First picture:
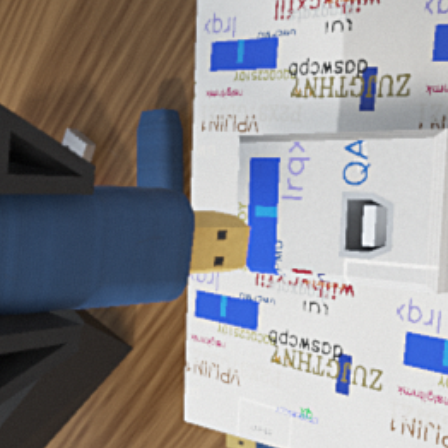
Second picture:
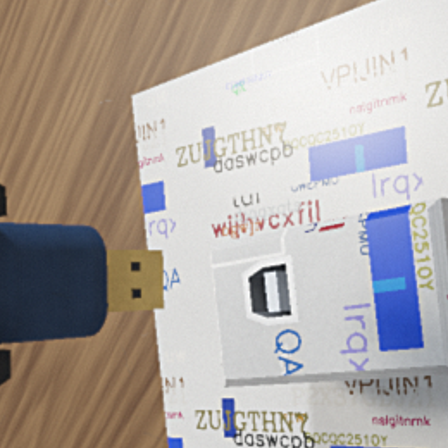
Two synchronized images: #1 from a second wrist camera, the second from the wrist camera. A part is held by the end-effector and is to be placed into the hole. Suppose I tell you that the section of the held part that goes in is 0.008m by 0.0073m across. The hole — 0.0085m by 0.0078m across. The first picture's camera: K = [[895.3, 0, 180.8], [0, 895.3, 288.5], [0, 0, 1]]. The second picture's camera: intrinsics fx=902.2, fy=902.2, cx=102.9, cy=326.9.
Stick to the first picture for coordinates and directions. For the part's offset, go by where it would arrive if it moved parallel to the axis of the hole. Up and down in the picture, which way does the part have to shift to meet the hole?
Up

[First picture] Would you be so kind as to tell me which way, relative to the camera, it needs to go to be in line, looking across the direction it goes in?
Toward the camera

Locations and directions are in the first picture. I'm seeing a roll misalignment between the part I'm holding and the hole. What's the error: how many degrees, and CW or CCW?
6.5° CW

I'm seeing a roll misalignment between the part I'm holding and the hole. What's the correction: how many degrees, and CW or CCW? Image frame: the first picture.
6.5° CCW
